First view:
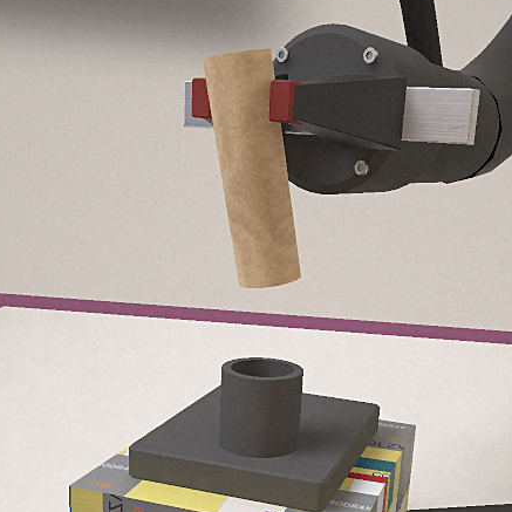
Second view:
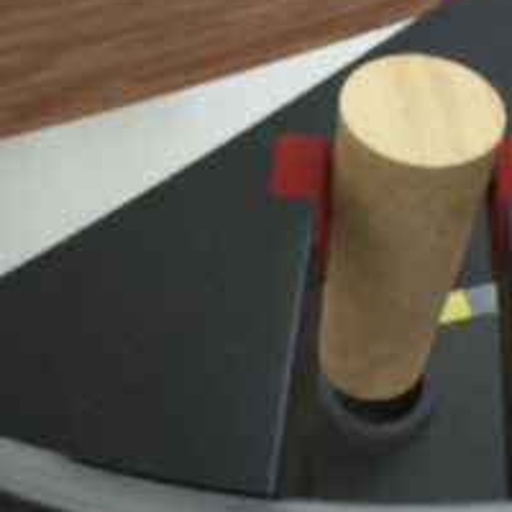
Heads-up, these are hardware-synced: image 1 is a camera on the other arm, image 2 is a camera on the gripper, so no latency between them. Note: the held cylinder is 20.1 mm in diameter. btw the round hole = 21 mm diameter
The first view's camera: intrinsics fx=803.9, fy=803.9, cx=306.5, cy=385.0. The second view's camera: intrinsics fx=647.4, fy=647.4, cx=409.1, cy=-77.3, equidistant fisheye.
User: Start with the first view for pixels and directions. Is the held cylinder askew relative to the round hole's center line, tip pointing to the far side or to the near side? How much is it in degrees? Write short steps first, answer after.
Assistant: If it were straight, the held cylinder would be seen about 81° from end-on
It's seen about 77° from end-on
Its upper end leans 81 - 77 = 4° to the near side, so its tip points to the far side
Answer: 4° to the far side
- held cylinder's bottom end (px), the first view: (269, 279)
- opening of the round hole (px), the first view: (262, 368)
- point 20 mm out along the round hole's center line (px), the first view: (265, 308)
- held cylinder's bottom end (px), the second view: (371, 354)
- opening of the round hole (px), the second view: (378, 383)
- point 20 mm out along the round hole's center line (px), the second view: (374, 360)
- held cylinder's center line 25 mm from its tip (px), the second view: (385, 290)
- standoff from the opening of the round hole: 29.1 mm
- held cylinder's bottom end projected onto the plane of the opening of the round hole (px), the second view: (378, 389)
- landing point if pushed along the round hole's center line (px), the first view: (265, 367)
